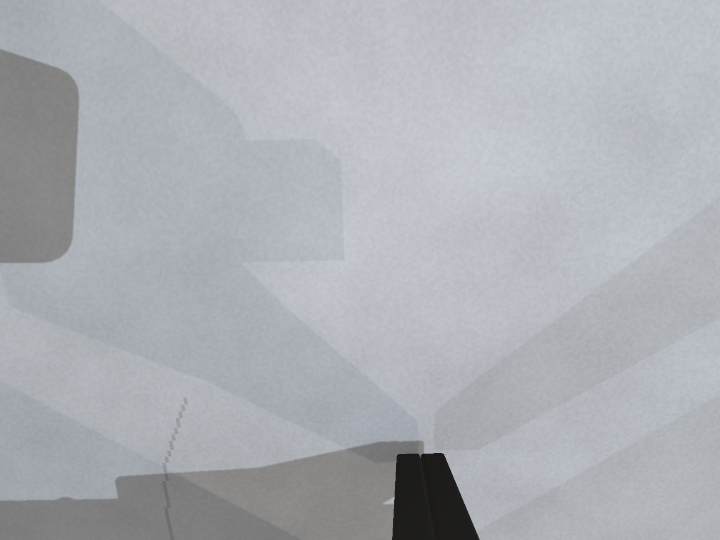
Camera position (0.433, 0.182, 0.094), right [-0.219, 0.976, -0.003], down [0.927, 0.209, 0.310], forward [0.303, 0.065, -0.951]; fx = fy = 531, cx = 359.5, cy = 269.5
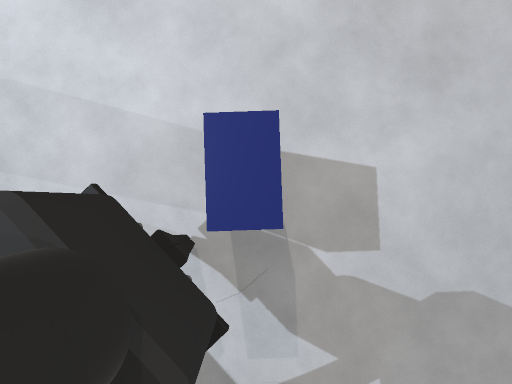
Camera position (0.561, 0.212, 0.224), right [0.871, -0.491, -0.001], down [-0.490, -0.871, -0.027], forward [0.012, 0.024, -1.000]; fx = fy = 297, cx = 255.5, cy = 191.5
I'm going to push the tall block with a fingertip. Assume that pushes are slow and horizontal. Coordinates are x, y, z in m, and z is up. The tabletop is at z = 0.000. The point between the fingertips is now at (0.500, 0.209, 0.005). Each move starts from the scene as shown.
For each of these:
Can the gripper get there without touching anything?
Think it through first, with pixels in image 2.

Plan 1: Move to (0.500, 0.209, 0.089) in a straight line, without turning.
Path of the gripper's tip: (186, 243) to (142, 271)
Height above the table: 0.005 m to 0.089 m
Nothing is in the way.
Answer: Yes

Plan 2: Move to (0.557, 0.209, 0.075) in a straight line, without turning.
Path of the gripper's tip: (186, 243) to (252, 209)
Height above the table: 0.005 m to 0.075 m
After 0.035 m, a finger hits the tall block at (207, 231).
Answer: No

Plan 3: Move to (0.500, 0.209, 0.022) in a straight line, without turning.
Path of the gripper's tip: (186, 243) to (180, 247)
Height above the table: 0.005 m to 0.022 m
Nothing is in the way.
Answer: Yes

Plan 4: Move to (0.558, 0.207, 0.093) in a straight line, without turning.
Path of the gripper's tip: (186, 243) to (256, 212)
Height above the table: 0.005 m to 0.093 m
After 0.046 m, a finger hits the tall block at (207, 231).
Answer: No

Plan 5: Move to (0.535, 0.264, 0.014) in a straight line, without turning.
Path of the gripper's tip: (186, 243) to (188, 154)
Height above the table: 0.005 m to 0.014 m
After 0.031 m, the body of the gripper hits the tall block at (208, 230).
Answer: No
